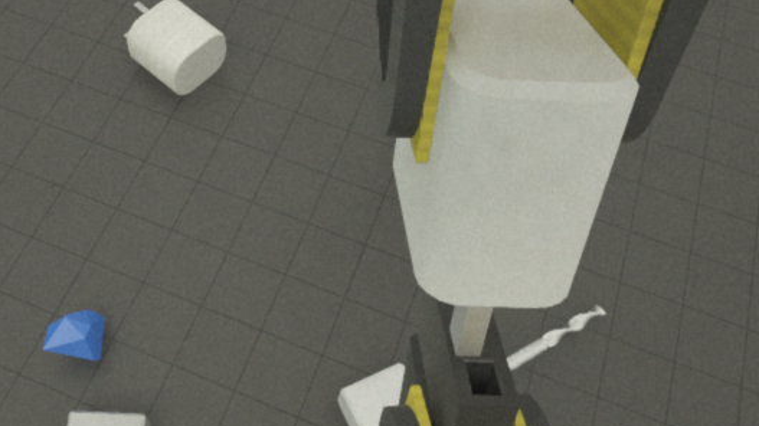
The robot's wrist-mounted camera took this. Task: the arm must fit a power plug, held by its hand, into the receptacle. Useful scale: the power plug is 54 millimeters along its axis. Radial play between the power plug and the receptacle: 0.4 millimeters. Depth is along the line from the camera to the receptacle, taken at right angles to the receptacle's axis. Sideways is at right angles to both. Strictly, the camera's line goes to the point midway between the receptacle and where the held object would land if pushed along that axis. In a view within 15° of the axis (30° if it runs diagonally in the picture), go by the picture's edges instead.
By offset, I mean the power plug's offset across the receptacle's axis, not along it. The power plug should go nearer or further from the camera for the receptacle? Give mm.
Nearer, 4 mm.
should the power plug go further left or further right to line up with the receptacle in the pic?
further right
